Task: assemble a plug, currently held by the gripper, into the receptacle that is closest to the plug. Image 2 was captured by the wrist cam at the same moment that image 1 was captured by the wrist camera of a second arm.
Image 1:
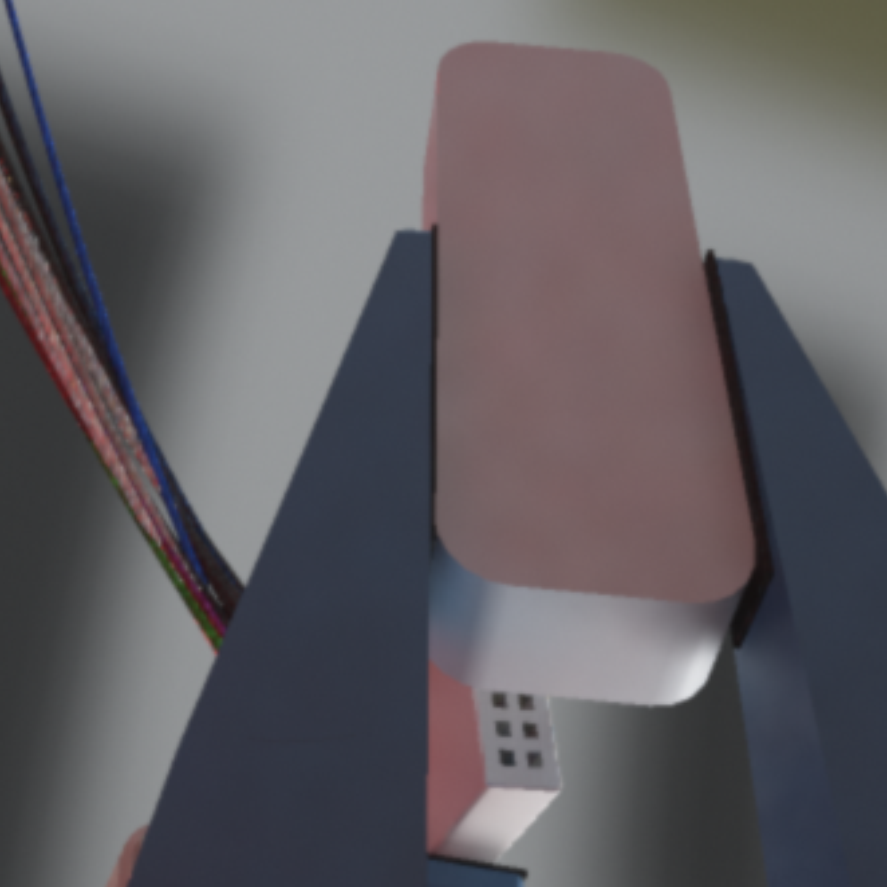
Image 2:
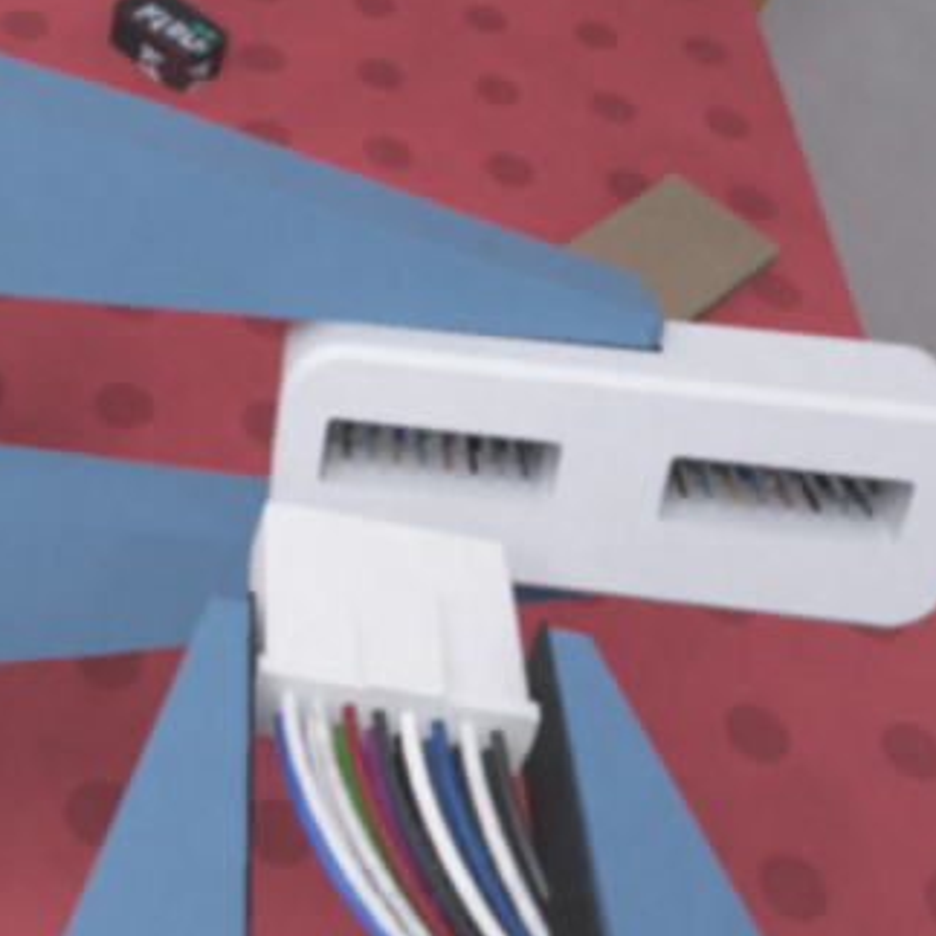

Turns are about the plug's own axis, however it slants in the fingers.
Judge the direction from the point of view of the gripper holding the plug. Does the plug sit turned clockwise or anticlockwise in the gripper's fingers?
Clockwise
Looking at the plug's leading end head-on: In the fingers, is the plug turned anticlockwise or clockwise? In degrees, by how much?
Anticlockwise, 6°
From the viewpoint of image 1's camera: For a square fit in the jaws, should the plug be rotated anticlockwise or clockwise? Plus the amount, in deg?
Clockwise, 6°
